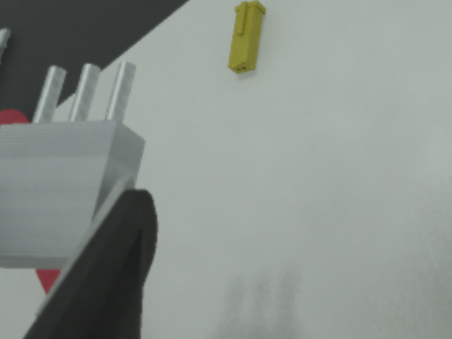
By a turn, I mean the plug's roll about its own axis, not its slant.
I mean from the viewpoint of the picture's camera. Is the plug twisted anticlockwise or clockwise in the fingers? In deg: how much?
Anticlockwise, 14°
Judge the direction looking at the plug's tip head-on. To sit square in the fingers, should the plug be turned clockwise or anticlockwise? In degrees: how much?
Anticlockwise, 14°
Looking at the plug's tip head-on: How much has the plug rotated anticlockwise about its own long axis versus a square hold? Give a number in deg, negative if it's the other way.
-14
